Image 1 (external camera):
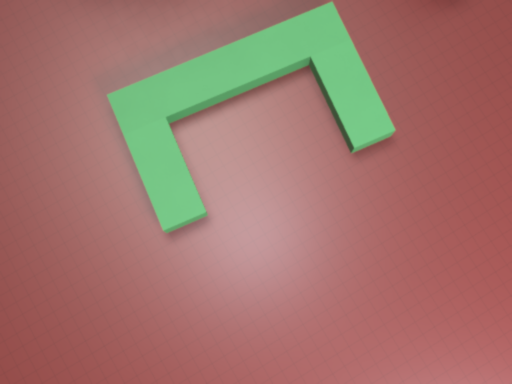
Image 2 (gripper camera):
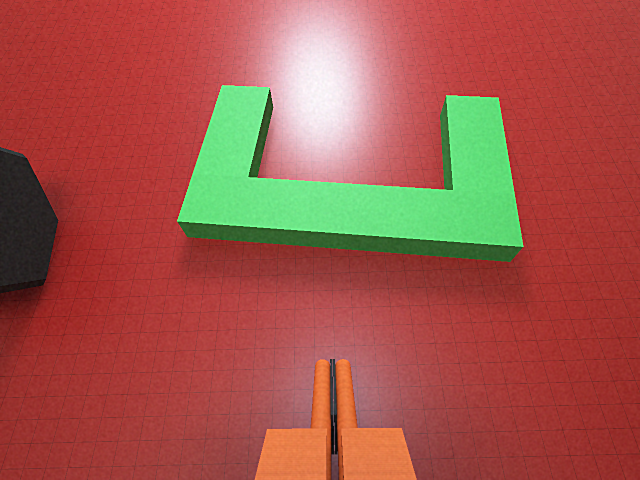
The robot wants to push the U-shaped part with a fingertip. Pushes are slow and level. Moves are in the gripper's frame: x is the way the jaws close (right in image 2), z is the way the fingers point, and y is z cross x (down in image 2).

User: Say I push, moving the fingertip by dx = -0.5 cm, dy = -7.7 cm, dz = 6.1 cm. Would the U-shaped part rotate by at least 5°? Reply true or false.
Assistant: true

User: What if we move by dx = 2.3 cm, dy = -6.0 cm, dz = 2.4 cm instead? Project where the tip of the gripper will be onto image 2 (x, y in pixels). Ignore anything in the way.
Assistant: [382, 219]

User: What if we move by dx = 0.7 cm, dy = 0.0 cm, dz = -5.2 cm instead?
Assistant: [361, 469]
